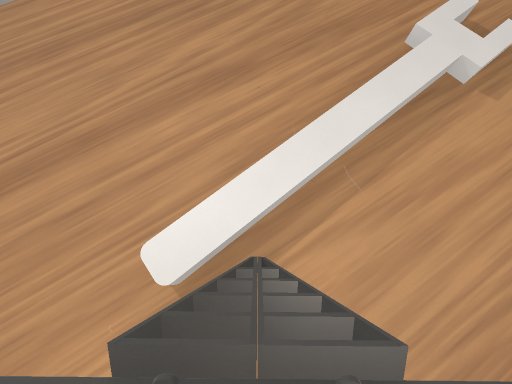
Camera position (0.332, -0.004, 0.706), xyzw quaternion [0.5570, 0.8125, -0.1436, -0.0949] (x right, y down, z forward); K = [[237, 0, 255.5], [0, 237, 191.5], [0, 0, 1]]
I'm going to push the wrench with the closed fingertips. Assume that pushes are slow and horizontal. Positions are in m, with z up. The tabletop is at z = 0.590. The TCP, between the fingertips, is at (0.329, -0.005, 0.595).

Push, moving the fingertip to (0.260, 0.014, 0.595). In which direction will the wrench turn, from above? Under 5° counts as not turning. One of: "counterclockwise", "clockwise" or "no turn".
no turn
